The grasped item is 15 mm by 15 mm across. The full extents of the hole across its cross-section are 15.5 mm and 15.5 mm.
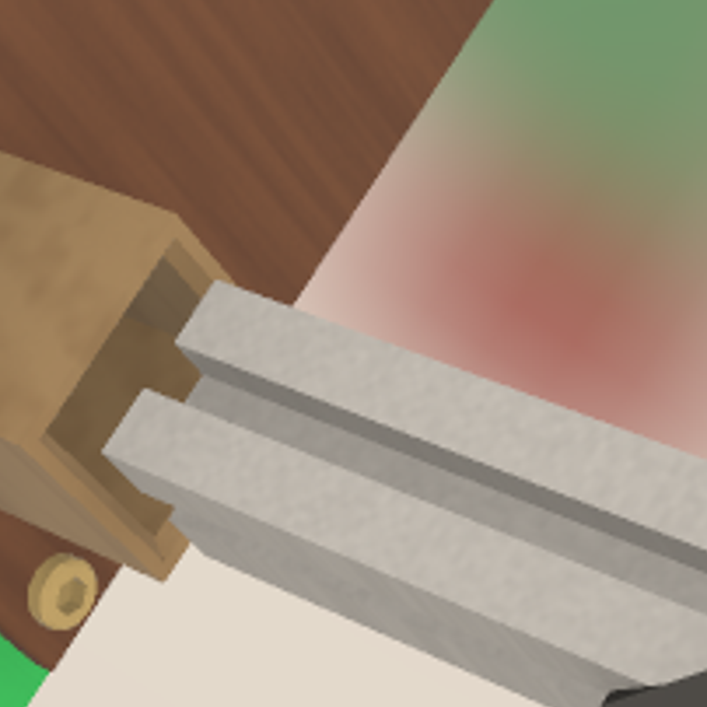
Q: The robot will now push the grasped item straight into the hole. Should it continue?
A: Yes. It's lined up and straight, so slide it straight in.

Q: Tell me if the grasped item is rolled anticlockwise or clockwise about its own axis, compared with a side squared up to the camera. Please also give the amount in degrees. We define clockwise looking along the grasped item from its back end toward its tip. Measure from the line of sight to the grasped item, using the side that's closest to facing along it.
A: Clockwise, 17.4°
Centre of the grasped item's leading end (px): (210, 420)
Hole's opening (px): (169, 404)
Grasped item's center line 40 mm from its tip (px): (639, 594)
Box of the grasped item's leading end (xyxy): [101, 279, 312, 556]
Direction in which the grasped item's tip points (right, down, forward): [-0.76, -0.36, 0.55]
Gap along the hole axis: 4.3 mm
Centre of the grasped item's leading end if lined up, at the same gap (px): (210, 420)
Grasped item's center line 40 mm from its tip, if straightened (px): (639, 594)
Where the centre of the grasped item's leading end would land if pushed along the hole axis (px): (169, 404)
